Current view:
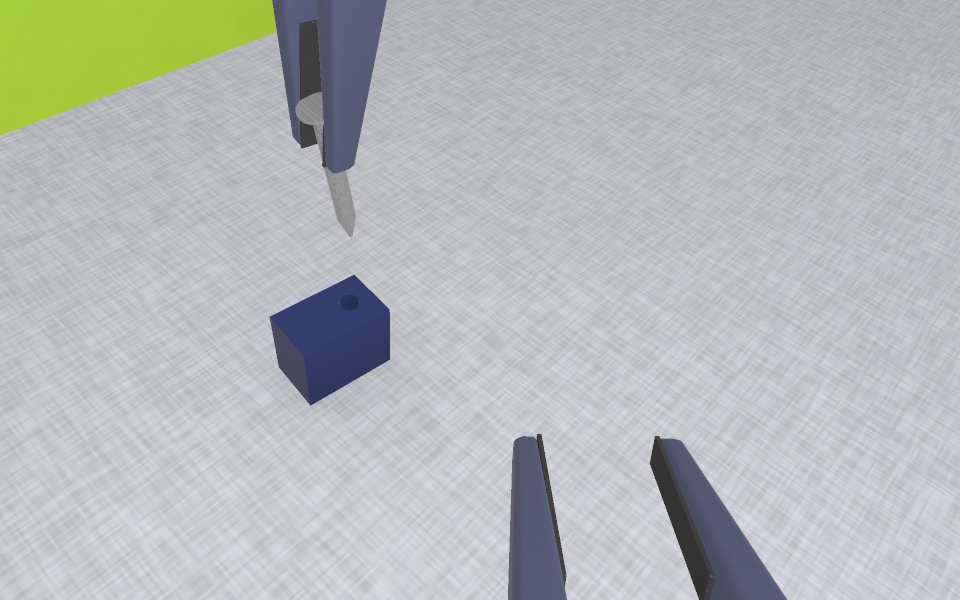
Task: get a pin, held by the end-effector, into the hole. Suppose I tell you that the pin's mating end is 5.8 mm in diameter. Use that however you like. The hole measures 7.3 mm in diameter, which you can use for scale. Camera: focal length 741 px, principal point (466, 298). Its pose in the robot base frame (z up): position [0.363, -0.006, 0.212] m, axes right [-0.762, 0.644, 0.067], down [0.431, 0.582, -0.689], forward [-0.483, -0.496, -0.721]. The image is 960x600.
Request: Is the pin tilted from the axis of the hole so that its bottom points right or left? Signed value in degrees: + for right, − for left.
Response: +7

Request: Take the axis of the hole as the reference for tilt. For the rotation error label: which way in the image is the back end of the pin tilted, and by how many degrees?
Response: Left, 7°

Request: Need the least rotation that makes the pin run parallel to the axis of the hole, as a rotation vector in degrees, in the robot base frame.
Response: [-1, -8, 0]

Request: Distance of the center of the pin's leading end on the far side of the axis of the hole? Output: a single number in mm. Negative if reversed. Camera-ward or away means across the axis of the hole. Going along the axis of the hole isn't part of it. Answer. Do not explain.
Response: -3.2

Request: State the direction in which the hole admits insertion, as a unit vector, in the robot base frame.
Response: [0.00, 0.00, -1.00]

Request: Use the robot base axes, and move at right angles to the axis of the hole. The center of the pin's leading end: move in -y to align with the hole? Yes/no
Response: yes

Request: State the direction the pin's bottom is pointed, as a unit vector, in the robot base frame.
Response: [-0.13, 0.02, -0.99]

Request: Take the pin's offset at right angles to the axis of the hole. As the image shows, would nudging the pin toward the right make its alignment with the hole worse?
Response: Yes

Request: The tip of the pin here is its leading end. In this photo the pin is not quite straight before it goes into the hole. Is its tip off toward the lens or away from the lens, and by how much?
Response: Away from the lens, 3°

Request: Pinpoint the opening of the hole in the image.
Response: (349, 302)

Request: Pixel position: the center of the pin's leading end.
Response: (351, 236)

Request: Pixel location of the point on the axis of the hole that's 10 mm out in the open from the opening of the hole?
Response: (348, 281)

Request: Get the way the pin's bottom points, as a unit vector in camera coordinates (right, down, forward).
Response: [0.05, 0.64, 0.77]

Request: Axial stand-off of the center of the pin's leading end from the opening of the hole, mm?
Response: 32.5 mm

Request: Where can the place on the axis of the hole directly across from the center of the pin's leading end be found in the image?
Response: (344, 230)

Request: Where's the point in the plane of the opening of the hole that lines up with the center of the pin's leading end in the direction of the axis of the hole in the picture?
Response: (355, 308)

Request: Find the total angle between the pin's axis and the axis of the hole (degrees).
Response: 8°
